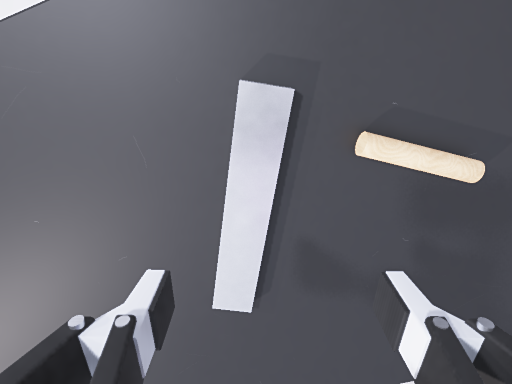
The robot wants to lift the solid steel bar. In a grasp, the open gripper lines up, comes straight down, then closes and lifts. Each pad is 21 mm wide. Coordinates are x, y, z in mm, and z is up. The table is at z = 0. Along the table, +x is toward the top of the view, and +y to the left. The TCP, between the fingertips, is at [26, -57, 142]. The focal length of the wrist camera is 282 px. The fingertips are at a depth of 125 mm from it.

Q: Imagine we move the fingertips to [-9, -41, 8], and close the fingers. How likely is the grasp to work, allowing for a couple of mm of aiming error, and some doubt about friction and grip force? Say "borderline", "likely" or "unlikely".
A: likely

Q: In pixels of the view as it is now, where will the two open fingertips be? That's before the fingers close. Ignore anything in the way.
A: [198, 213] and [295, 214]

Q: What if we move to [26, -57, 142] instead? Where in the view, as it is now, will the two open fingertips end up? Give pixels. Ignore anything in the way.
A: [172, 288] and [375, 290]

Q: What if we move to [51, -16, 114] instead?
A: [98, 209] and [280, 210]
